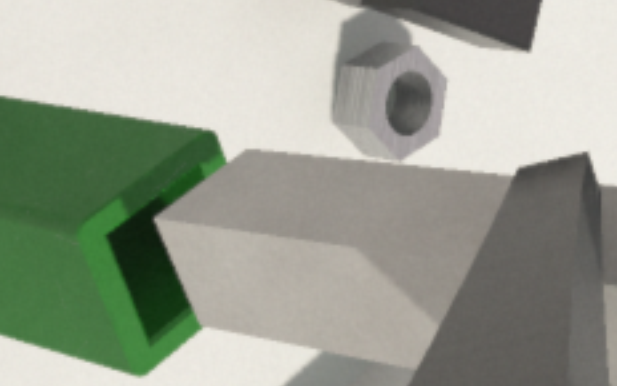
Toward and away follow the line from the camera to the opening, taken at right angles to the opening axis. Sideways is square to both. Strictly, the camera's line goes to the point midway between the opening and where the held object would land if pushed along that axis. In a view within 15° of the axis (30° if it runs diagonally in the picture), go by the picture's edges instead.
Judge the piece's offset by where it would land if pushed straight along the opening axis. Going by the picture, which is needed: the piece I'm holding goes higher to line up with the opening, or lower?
lower
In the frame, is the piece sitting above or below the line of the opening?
Above
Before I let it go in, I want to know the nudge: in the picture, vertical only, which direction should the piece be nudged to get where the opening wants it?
Down
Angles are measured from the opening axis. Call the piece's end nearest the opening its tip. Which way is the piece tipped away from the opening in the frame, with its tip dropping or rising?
dropping
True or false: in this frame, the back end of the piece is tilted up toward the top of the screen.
True
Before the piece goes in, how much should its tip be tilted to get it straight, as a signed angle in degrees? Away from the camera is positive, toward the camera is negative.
-2°
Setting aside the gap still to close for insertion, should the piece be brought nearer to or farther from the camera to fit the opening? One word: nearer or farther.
farther
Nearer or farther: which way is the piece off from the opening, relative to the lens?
Nearer
